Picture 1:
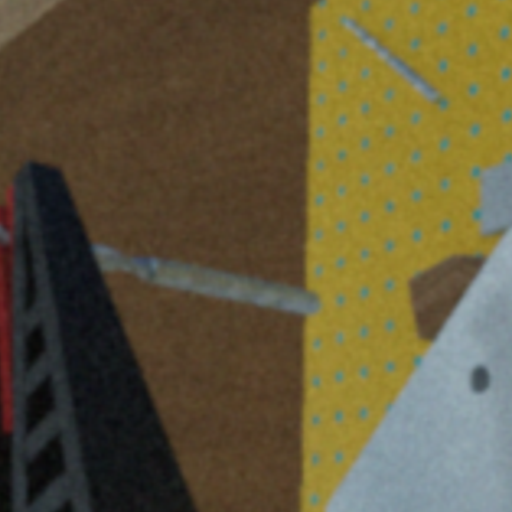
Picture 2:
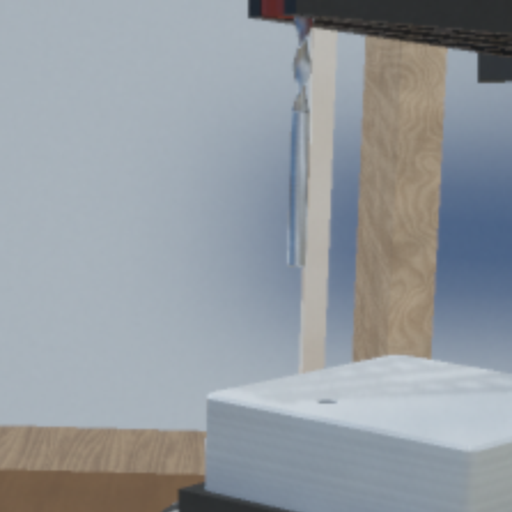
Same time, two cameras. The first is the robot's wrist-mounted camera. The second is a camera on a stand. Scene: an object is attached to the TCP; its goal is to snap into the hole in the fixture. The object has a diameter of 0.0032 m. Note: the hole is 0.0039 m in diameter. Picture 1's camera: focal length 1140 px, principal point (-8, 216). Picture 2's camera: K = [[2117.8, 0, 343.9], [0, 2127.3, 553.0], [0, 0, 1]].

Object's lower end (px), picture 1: (313, 303)
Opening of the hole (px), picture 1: (479, 379)
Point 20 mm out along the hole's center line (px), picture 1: (353, 357)
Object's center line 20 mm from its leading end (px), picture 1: (189, 277)
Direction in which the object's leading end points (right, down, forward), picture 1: [0.90, 0.20, 0.39]
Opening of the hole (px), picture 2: (327, 401)
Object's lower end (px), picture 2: (296, 266)
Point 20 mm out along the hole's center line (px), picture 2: (331, 289)
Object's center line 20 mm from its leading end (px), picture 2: (299, 148)
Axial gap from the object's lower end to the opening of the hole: 24.3 mm
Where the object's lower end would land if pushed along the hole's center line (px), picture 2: (291, 405)
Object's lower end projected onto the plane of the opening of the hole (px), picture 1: (463, 332)
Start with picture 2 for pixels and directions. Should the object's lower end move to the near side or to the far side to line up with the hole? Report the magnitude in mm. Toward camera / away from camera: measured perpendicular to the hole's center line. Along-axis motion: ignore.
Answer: 4.3 mm to the far side
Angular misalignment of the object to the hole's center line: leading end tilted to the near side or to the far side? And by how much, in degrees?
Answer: 7° to the near side
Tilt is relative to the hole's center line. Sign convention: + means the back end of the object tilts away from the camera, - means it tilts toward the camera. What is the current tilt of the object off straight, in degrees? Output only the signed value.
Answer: +7
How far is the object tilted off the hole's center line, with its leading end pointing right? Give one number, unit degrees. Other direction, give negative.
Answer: 0
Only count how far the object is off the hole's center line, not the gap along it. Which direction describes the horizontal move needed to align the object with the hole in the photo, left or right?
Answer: Right
